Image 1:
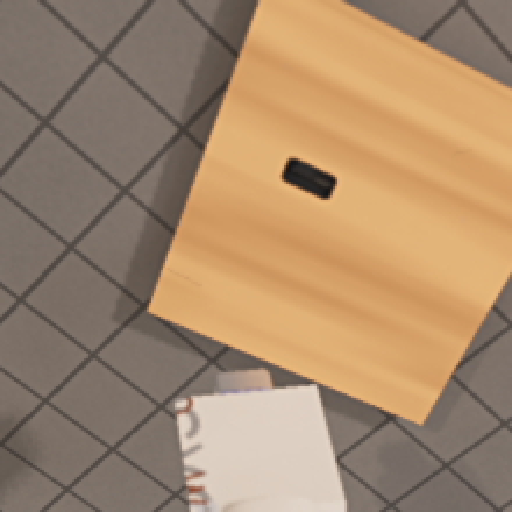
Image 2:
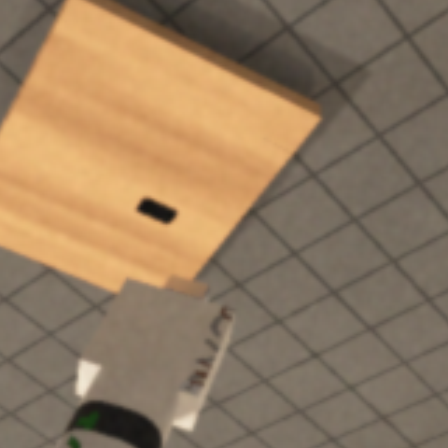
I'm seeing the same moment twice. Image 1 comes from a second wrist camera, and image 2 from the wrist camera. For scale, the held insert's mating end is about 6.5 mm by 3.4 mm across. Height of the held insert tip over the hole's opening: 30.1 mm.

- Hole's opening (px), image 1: (309, 178)
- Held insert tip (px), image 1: (242, 381)
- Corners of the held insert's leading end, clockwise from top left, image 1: (213, 373), (268, 368), (269, 389), (215, 394)
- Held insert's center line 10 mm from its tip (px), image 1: (253, 438)
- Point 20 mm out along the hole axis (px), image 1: (289, 255)
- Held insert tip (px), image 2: (188, 288)
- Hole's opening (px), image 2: (157, 211)
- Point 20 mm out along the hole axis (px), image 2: (151, 292)
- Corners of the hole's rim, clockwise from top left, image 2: (144, 196), (179, 211), (169, 225), (134, 210)
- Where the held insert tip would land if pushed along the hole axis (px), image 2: (192, 159)
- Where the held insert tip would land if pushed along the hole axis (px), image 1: (276, 255)
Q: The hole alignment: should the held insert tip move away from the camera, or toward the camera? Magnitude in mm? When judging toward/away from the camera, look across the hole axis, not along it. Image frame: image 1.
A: 12.4 mm toward
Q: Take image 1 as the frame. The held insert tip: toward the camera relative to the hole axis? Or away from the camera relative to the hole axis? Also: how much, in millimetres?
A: 12.4 mm away
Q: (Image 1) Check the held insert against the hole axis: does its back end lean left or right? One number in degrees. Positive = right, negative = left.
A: 17
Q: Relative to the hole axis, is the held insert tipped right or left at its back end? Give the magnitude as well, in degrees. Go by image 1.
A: 17° right
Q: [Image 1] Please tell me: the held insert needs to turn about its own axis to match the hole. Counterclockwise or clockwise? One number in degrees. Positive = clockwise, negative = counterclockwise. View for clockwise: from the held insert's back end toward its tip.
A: 22
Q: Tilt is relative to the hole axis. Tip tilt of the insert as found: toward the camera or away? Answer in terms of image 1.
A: As found, the tip is tilted 2° toward the camera.
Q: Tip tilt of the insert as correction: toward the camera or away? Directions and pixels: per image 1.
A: As correction, the tip should be tilted 2° away from the camera.
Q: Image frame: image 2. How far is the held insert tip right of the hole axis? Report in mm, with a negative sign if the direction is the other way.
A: 5.6
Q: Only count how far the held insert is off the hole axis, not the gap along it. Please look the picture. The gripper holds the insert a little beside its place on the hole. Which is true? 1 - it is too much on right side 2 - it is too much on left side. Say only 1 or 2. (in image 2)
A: 1
